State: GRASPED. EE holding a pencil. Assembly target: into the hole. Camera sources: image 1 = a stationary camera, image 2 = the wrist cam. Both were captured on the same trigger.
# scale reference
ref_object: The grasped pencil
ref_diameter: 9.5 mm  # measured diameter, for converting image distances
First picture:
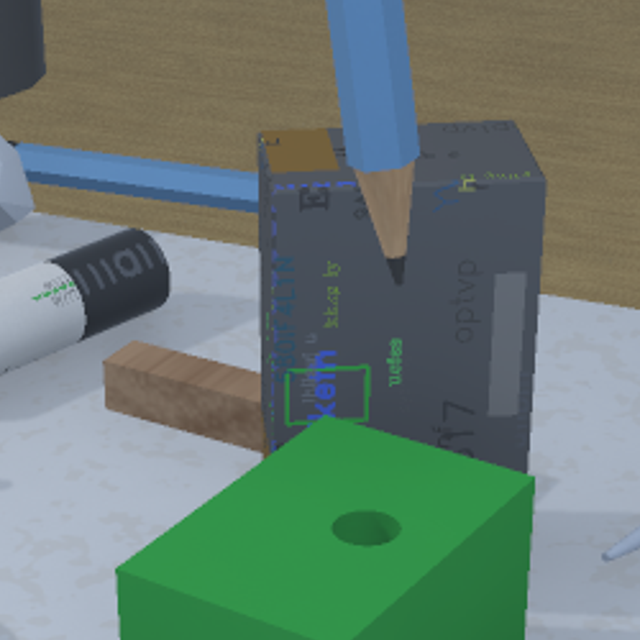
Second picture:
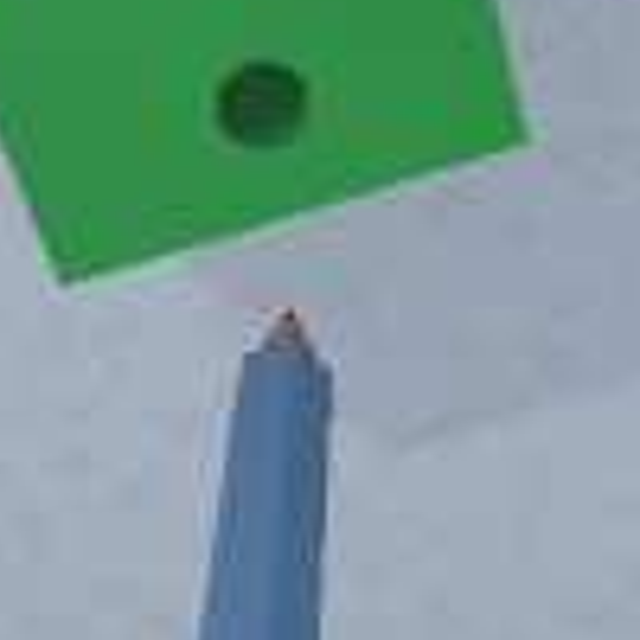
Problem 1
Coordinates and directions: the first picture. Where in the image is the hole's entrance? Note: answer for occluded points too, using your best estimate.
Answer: (366, 528)
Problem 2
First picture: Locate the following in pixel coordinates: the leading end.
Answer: (399, 284)
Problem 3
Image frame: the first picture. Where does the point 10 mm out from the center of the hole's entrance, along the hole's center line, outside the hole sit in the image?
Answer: (367, 467)
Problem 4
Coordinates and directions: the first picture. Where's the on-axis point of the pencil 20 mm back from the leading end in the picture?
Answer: (381, 138)
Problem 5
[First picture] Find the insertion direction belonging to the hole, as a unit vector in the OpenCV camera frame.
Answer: [0.02, 0.84, 0.55]
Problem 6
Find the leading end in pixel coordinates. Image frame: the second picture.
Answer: (290, 315)
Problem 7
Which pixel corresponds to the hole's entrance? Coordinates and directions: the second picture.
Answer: (262, 105)
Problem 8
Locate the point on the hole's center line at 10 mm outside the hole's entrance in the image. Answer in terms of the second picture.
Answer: (264, 146)
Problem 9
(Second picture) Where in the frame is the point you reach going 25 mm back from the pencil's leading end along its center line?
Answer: (279, 423)
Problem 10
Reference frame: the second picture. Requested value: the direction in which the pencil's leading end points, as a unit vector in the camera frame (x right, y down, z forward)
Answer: [0.07, -0.54, 0.84]
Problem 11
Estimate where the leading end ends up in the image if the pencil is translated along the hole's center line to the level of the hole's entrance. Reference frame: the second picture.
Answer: (278, 138)
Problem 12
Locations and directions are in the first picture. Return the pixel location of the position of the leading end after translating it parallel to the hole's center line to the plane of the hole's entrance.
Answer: (392, 534)
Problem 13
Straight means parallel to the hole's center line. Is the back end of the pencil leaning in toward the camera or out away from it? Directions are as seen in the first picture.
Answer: away
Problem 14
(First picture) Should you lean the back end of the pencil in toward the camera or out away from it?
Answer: toward
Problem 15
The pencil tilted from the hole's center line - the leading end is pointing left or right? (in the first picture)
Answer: right
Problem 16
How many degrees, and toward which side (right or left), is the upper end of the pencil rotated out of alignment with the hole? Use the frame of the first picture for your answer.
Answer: 7.9° to the left
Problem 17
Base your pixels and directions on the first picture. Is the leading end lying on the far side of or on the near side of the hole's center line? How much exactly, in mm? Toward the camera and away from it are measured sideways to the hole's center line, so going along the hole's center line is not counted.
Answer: 2 mm to the near side
